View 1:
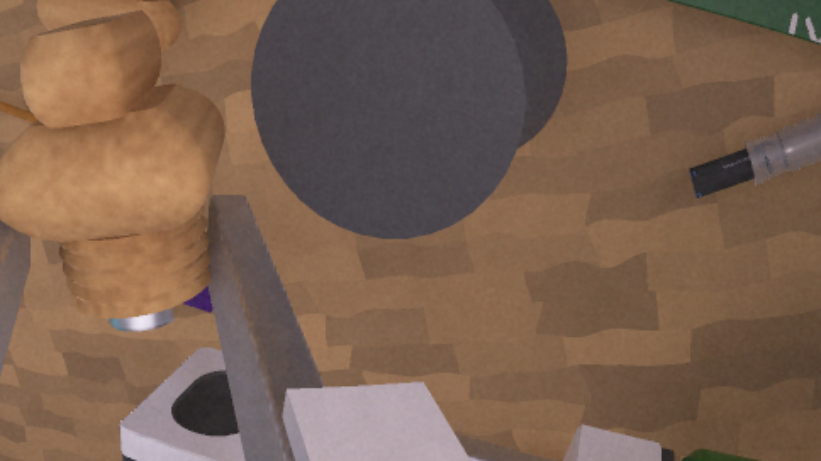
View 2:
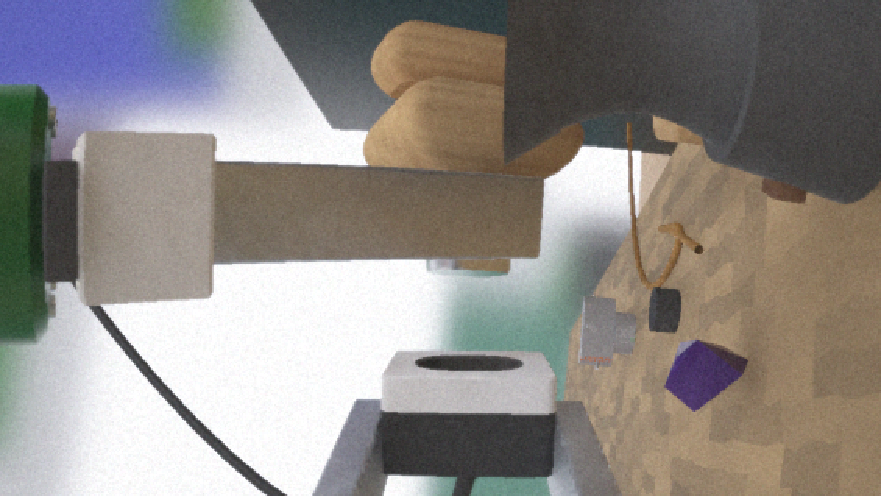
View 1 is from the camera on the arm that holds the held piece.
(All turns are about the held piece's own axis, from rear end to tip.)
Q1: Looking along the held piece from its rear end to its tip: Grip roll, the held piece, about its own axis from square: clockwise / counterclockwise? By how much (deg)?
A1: Clockwise, 11 deg
